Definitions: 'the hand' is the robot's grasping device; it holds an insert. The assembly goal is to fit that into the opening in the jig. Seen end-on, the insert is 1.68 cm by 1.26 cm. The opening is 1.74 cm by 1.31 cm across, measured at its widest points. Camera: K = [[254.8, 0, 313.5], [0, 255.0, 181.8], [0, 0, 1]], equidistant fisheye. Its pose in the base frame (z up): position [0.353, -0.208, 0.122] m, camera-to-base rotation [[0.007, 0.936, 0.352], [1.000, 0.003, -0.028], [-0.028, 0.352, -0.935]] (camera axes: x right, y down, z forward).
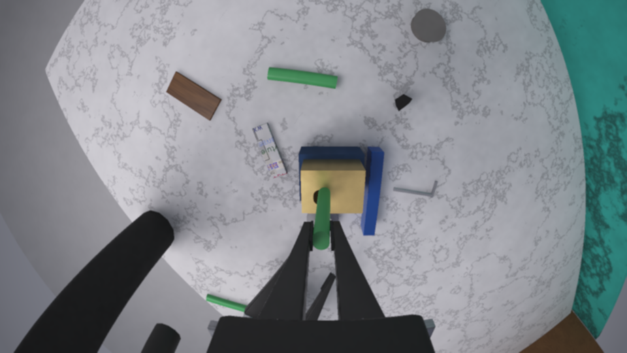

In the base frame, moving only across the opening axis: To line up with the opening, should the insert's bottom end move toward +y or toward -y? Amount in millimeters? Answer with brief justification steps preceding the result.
Move to the right ≈ -5.1 mm, along [-0.01, 1.00, 0.00]
Move further from the camera ≈ 3.8 mm, along [1.00, 0.01, 0.00]
y: -5.1 × 1.0 + 3.8 × 0.01 = -5.1 mm
So: 5.1 mm -y
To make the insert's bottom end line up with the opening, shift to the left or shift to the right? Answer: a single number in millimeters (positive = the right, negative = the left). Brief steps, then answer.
Tip at [324, 194], opening at [319, 197]
Gap along the axis ≈ 1.4 mm
Pushed straight in, it lands at [324, 194]
Its miss has a component of 4.9 px to the right
Scale that way ≈ 0.96 px/mm
Offset = 4.9 / 0.96 = 5.1 mm
So: -5.1
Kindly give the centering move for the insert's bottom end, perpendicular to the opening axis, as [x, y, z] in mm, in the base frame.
[3.8, -5.1, 0.0]
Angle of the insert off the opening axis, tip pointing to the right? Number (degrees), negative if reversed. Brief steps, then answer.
Tip at [324, 194]
50 mm back along its center line: [322, 217]
If it were straight, that would be at [325, 217]
The difference has a component of 2.2 px to the left
At about 1.16 px/mm, that's 2.2 / 1.16 = 1.9 mm
Its tail end leans asin(1.9 / 50) = 2° that way, so its tip points to the right
So: +2
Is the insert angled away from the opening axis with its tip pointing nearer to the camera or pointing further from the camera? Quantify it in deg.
0 degrees
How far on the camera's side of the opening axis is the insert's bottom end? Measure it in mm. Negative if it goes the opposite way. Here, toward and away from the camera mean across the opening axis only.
+3.8
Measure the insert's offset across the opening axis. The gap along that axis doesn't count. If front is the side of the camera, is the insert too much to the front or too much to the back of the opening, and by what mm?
Too much to the front, 3.8 mm.
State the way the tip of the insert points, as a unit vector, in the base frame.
[0.00, 0.04, -1.00]
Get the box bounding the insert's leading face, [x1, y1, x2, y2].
[318, 187, 330, 201]
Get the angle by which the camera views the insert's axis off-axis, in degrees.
23
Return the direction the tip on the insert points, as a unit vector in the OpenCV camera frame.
[0.06, -0.35, 0.93]
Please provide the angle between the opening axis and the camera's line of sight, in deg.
24
